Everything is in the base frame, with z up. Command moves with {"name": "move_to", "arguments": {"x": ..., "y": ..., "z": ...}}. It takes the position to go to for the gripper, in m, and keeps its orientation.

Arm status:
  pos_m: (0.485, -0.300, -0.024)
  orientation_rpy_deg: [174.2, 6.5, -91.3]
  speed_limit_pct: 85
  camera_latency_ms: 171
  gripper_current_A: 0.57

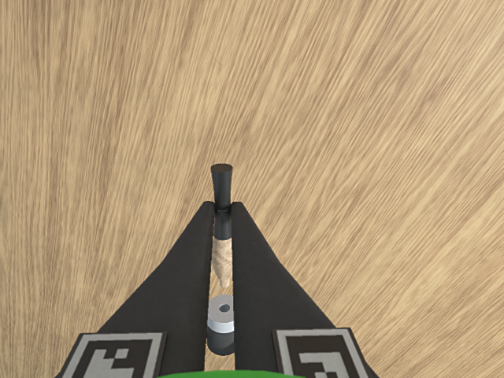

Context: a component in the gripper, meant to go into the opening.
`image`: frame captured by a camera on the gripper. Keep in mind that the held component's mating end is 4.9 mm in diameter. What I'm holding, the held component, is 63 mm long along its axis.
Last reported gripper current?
0.57 A
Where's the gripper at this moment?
(0.485, -0.300, -0.024)
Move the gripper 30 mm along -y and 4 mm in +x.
{"name": "move_to", "arguments": {"x": 0.489, "y": -0.330, "z": -0.024}}
